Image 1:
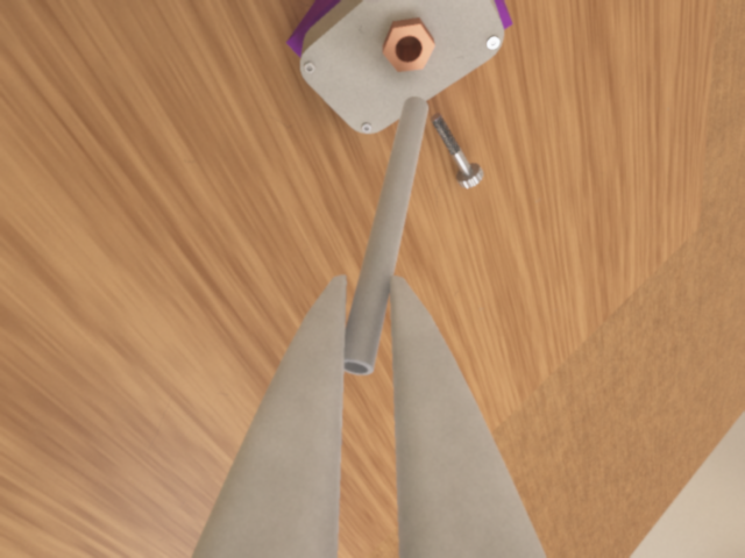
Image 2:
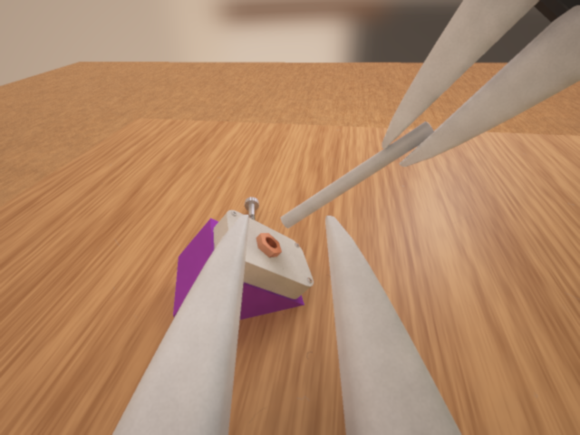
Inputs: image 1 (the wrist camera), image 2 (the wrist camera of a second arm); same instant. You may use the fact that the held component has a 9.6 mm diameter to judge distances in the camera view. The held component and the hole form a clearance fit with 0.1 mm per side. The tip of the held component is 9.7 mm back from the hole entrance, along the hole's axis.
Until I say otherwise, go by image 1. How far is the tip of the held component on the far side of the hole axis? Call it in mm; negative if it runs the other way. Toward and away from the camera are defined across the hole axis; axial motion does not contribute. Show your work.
Image 1: tip at (415,107), hole at (408,49)
Image 2: tip at (284,222), hole at (271,242)
Let g be the gap along the axis, d the offset away from image 1's camera, and s the offset to the right in image 1
s ≈ 0.4 mm
In image 1 it looks 20.0 mm out along the axis: 0.48 g + 0.88 d = 20.0
In image 2 it looks 16.4 mm out along the axis: 0.89 g + 0.45 d - 0.07 s = 16.4
Solving: g = 9.6 mm, d = 17.5 mm
Final answer: 17.5

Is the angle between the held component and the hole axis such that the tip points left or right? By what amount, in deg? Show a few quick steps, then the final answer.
Tip at (415,107)
50 mm back along its center line: (392,205)
If it were straight, that would be at (425,203)
The difference has a component of 32.4 px left
At about 3.17 px/mm, that's 32.4 / 3.17 = 10.2 mm
Its rear end leans asin(10.2 / 50) = 12° that way, so its tip points right
Final answer: right, 12°
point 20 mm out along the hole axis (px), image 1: (411,81)
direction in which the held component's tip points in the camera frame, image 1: [0.20, -0.82, 0.54]
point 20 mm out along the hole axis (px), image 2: (291,222)
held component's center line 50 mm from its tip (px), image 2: (346,182)
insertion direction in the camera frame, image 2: [-0.66, 0.67, 0.35]
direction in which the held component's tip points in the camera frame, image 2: [-0.79, 0.52, 0.32]
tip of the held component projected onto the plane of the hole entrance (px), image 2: (276,231)
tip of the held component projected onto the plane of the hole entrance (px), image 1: (414,92)
